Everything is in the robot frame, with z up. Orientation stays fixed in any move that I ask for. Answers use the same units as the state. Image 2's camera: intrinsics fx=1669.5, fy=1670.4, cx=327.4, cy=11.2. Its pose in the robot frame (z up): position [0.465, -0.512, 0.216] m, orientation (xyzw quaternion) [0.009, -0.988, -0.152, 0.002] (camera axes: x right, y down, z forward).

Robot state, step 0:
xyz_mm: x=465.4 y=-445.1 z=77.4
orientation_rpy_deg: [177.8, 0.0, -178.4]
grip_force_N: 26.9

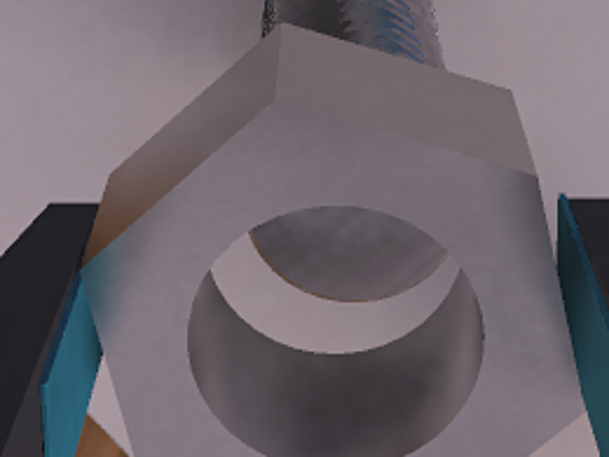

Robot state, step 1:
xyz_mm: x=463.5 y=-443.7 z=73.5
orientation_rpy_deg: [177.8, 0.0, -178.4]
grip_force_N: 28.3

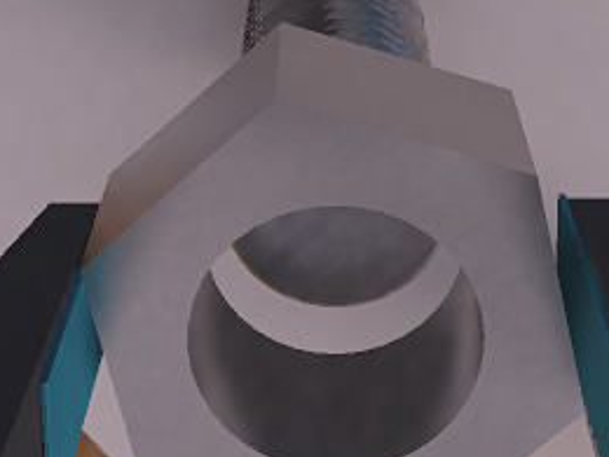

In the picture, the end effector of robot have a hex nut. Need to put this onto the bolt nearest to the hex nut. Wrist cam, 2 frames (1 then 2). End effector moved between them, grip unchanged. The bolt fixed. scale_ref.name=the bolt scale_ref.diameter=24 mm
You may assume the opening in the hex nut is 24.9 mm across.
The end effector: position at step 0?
x=465.4 y=-445.1 z=77.4
